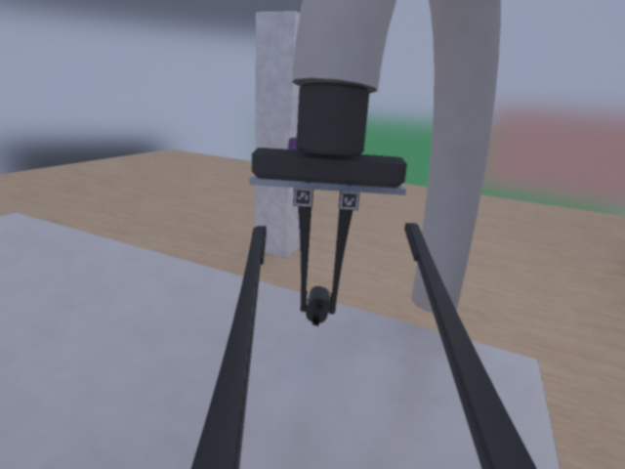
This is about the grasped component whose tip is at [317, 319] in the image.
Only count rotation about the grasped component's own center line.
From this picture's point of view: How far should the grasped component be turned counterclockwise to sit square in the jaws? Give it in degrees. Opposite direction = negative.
11

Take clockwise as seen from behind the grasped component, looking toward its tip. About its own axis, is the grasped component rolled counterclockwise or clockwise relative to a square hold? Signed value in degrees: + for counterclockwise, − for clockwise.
11
